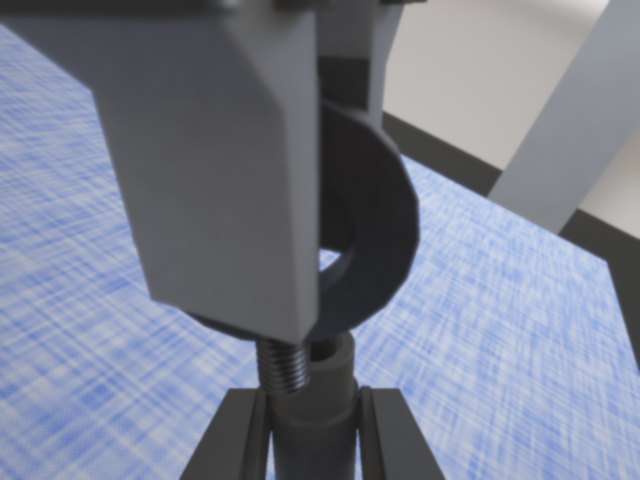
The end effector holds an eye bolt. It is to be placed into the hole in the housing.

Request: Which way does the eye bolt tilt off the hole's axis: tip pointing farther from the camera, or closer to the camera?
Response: farther

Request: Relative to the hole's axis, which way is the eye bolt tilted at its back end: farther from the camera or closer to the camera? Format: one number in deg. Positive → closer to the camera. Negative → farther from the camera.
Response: 3

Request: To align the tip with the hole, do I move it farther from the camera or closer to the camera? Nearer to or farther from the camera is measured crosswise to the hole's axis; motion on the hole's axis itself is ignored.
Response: farther

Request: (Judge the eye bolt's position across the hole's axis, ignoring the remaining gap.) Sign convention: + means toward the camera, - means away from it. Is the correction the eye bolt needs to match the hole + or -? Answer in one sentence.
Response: The correction is -.
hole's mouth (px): [313, 341]
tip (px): [284, 378]
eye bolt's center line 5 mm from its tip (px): [283, 359]
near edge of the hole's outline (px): [315, 358]
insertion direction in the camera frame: [0.00, 0.88, 0.48]
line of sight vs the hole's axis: 49°
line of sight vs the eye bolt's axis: 42°
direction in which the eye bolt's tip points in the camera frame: [-0.01, 0.86, 0.52]

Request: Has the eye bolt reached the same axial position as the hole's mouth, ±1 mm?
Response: yes
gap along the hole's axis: 0.4 mm
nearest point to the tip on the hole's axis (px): [313, 340]
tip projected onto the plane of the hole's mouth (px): [284, 379]
